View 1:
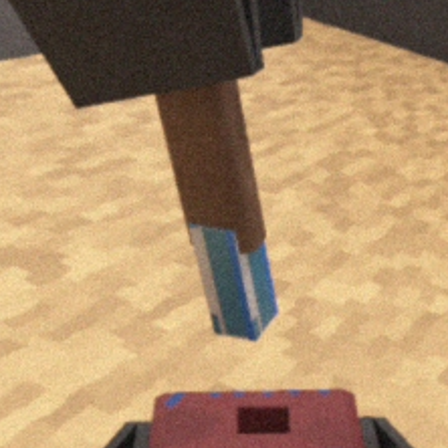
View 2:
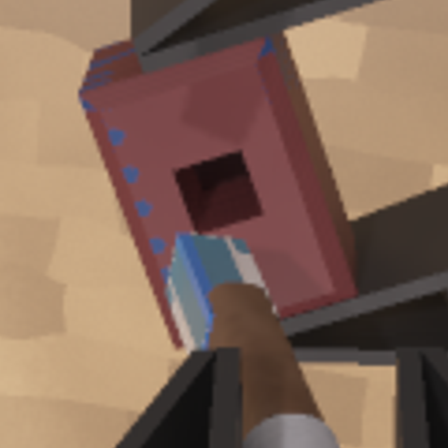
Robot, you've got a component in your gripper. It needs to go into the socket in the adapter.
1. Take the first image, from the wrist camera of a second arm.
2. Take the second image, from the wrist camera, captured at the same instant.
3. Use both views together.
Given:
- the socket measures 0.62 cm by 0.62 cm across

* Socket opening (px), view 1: (263, 419)
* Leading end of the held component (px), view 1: (246, 324)
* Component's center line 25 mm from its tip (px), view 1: (203, 124)
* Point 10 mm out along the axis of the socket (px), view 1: (261, 343)
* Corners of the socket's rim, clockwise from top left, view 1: (236, 407), (288, 406), (290, 433), (236, 434)
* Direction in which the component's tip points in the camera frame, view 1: [0.17, 0.76, 0.63]
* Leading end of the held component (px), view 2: (204, 264)
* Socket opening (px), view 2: (218, 193)
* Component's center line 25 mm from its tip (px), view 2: (267, 419)
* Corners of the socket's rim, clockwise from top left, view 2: (172, 170), (241, 149), (264, 214), (196, 235)
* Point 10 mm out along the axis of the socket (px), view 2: (213, 233)
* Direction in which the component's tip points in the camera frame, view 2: [-0.23, -0.43, 0.87]
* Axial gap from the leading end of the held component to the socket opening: 12 mm
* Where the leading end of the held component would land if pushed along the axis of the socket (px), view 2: (210, 214)
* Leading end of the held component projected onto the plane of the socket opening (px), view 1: (248, 414)
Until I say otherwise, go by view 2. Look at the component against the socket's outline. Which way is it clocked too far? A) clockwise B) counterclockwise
A
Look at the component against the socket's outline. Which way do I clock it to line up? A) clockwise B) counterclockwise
B
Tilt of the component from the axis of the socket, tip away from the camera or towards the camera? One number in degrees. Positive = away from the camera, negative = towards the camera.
-3
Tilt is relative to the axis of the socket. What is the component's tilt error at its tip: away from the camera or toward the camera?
The tip is off by 3° toward the camera.
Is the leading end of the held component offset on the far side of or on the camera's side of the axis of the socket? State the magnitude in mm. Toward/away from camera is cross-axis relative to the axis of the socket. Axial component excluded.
Far side, 2 mm
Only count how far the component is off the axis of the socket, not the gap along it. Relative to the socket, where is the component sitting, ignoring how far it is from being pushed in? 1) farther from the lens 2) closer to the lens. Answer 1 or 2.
1
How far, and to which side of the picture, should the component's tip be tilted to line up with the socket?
14° to the right
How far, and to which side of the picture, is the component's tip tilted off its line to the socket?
14° to the left
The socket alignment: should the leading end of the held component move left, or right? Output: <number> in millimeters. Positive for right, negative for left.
0
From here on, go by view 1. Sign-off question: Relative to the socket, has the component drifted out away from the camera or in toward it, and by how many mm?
Out away from the camera, 1 mm
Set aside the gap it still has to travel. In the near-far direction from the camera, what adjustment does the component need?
Move it nearer the camera.
